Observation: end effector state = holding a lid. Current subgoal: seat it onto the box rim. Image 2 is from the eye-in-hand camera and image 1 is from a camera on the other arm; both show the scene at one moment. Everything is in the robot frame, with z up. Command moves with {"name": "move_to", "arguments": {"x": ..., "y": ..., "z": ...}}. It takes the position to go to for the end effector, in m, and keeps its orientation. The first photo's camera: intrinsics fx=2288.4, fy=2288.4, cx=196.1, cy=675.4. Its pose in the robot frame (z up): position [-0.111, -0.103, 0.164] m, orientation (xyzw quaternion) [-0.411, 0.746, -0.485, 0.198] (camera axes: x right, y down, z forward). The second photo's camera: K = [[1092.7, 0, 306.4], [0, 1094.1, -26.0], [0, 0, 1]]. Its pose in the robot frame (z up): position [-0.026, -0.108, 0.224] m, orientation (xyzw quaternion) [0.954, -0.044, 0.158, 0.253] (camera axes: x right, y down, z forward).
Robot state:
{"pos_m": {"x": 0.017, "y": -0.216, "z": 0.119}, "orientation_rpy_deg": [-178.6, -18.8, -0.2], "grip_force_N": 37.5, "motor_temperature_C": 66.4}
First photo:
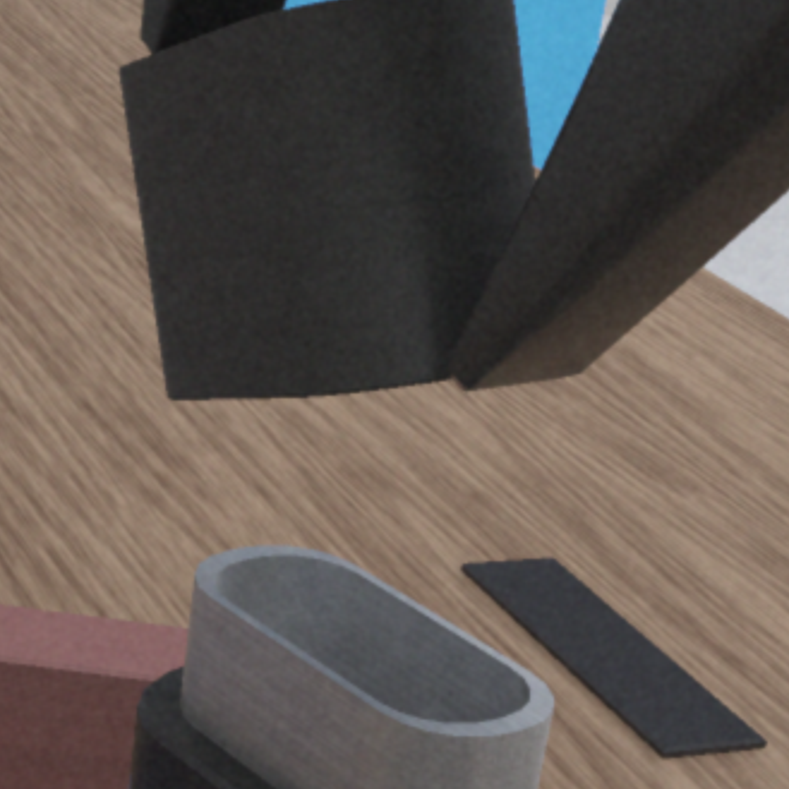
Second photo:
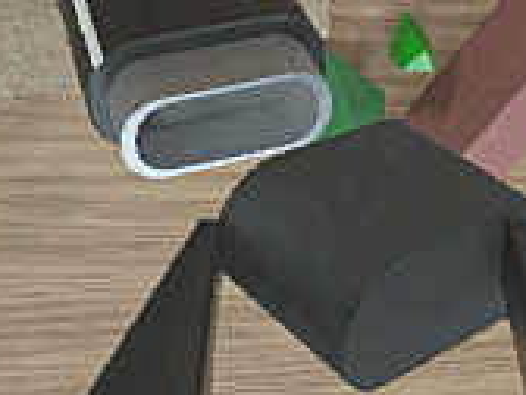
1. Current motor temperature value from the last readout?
66.4 C

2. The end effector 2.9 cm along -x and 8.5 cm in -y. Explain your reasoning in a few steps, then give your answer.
Now at {"x": 0.017, "y": -0.216, "z": 0.119}
Move by {"x": -0.029, "y": -0.085, "z": 0.000}
x: 0.017 - 0.029 = -0.012
y: -0.216 - 0.085 = -0.301
z: 0.119 + 0.000 = 0.119
=> {"name": "move_to", "arguments": {"x": -0.012, "y": -0.301, "z": 0.119}}
